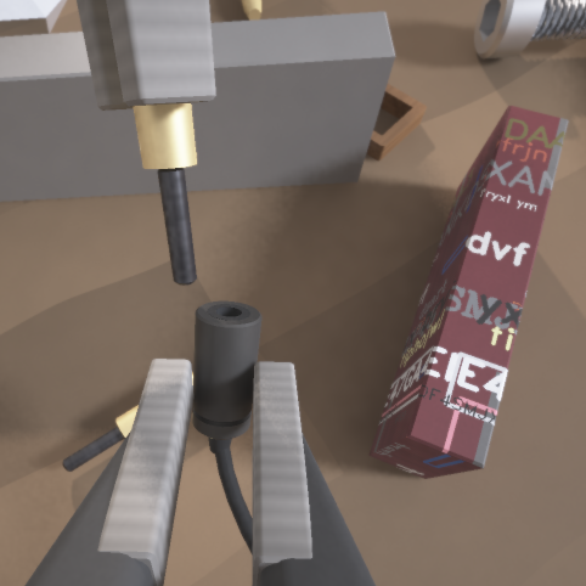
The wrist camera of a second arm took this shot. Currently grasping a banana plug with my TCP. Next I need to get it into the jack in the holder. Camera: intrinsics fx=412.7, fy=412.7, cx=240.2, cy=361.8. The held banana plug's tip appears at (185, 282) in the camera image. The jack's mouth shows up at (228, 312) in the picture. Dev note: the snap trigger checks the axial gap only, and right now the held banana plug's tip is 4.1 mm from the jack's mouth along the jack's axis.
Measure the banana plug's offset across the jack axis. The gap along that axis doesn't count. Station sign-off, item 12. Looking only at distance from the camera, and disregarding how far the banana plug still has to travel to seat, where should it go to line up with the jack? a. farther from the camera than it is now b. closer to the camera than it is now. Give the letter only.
b
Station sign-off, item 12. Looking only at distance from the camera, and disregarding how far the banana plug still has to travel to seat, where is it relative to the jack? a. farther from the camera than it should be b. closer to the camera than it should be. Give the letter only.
a
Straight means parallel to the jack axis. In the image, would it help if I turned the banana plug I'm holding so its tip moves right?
No
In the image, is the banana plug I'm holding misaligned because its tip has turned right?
Yes
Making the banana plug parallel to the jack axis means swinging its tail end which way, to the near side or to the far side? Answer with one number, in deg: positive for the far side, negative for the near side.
2
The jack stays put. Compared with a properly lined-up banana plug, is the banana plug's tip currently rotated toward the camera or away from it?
The tip is rotated 2° away from the camera.
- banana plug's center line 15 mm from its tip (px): (173, 187)
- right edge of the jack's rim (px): (241, 312)
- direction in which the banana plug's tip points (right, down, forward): [0.06, 0.85, 0.52]
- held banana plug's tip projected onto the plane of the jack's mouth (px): (185, 304)
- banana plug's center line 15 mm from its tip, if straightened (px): (187, 187)
